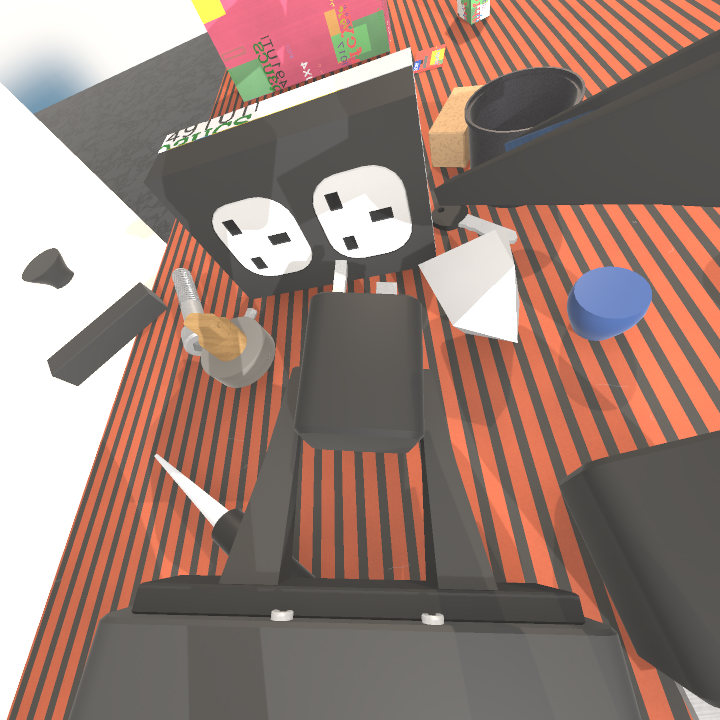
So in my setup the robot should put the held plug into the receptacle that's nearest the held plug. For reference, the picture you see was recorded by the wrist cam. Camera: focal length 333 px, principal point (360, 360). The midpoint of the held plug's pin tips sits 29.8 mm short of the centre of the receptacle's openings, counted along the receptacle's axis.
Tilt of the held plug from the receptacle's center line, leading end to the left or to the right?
right
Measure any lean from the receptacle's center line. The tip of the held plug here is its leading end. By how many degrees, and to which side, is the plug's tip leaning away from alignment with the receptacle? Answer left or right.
1.9 degrees, right
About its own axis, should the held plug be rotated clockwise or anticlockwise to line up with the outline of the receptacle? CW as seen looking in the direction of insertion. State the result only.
anticlockwise
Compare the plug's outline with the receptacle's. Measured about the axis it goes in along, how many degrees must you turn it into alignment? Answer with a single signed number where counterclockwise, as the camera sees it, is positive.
+16.1 degrees
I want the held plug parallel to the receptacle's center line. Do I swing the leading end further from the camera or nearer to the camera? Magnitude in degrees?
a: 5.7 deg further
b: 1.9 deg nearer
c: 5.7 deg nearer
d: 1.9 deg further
a
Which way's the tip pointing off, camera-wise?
Toward the camera.
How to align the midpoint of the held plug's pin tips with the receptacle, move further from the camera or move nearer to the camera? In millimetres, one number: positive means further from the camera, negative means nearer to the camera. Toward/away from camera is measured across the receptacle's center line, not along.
-6
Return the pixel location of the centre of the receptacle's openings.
(364, 218)
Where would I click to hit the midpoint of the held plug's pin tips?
(367, 283)
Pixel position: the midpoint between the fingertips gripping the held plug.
(362, 369)
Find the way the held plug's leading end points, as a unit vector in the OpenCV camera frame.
[0.05, -0.92, 0.38]
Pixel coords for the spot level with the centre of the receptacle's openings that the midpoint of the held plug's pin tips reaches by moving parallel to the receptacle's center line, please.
(368, 231)
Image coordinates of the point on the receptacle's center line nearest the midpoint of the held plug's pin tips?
(363, 272)
